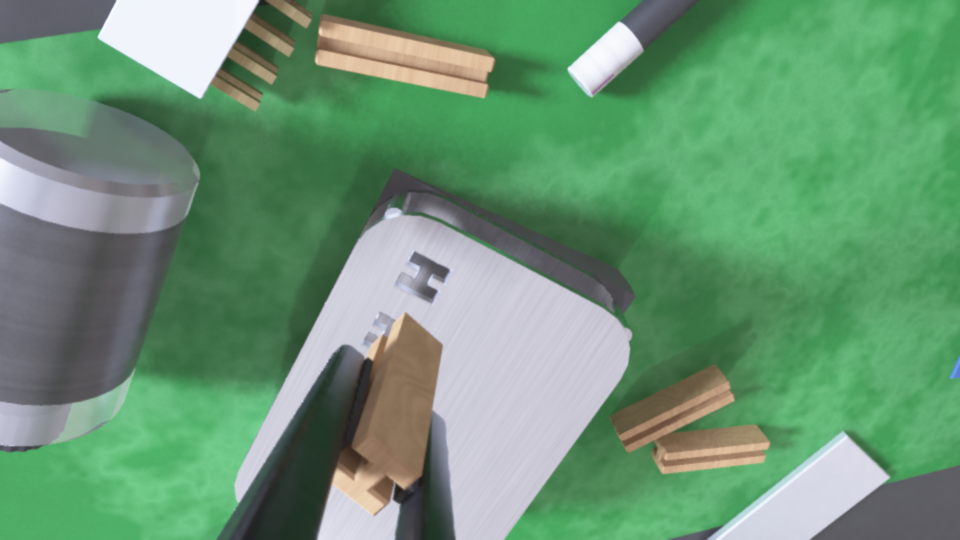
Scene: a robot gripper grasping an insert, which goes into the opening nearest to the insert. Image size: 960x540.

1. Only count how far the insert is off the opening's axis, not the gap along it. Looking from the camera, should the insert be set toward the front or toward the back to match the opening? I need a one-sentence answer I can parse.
It should be set toward the back.
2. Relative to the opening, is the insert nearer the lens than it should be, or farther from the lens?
Nearer
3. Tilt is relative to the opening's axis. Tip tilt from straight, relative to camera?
1.9° away from the camera.
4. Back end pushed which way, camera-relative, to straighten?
Away from the camera.
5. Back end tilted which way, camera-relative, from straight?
Toward the camera.
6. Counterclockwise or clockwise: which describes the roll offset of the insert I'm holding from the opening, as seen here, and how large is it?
Clockwise, 15.3°.
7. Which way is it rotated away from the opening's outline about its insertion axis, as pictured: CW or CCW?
CW
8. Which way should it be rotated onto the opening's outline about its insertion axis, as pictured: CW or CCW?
CCW
